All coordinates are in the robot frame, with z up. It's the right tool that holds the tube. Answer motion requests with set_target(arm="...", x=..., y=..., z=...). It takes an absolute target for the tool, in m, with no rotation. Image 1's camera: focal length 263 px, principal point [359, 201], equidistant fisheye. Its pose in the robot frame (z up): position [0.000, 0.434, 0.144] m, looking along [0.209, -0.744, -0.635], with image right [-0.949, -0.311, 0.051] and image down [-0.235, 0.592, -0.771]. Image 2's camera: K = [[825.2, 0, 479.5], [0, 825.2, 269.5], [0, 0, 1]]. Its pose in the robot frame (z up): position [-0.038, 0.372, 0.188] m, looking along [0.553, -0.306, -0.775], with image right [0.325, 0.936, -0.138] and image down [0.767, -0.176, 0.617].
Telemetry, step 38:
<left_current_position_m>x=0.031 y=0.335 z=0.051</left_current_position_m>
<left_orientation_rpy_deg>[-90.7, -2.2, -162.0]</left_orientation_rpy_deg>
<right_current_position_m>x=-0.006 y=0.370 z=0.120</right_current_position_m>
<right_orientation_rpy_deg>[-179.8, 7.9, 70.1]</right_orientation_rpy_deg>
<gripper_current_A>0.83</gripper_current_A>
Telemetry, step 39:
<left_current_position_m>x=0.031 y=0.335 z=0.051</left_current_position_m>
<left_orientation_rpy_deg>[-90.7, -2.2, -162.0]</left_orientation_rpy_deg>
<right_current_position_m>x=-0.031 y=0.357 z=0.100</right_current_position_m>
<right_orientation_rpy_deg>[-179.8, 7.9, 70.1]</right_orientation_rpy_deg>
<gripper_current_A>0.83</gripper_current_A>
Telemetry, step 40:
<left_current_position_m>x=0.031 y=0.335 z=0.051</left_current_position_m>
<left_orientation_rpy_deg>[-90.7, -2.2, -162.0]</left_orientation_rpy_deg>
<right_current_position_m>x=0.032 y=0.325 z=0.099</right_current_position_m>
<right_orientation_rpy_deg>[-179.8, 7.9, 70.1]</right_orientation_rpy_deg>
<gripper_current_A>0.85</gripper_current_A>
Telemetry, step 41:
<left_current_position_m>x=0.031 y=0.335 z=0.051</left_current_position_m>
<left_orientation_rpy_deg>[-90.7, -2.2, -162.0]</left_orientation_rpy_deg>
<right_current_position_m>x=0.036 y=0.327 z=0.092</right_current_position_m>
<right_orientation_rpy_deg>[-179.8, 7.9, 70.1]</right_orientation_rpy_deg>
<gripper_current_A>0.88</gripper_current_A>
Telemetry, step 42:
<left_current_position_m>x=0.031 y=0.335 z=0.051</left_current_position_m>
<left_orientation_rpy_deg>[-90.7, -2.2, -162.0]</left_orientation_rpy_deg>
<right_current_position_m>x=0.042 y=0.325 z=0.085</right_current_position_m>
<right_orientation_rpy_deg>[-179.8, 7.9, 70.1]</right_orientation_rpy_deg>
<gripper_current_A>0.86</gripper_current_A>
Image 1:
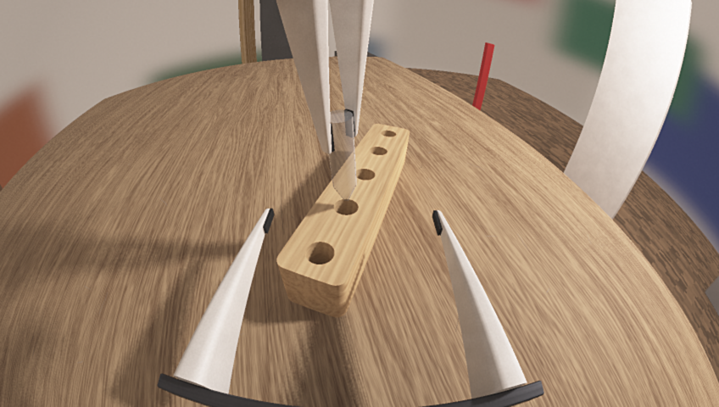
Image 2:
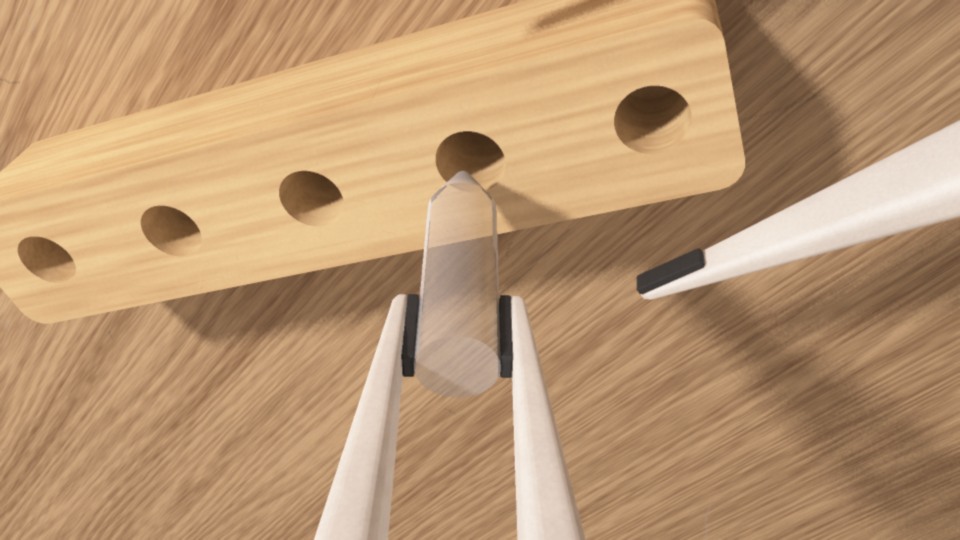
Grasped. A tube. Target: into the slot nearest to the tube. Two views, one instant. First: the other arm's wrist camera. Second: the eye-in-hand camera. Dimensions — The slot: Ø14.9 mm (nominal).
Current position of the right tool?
x=0.042 y=0.325 z=0.085
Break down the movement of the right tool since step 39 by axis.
x=0.073 y=-0.032 z=-0.015
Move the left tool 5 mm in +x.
set_target(arm="left", x=0.036, y=0.335, z=0.051)
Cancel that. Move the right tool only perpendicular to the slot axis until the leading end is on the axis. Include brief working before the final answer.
Now at x=0.042 y=0.325 z=0.085
Move by x=0.000 y=0.001 z=0.000
x: 0.042 + 0.000 = 0.042
y: 0.325 + 0.001 = 0.326
z: 0.085 + 0.000 = 0.085
Answer: set_target(arm="right", x=0.042, y=0.326, z=0.085)
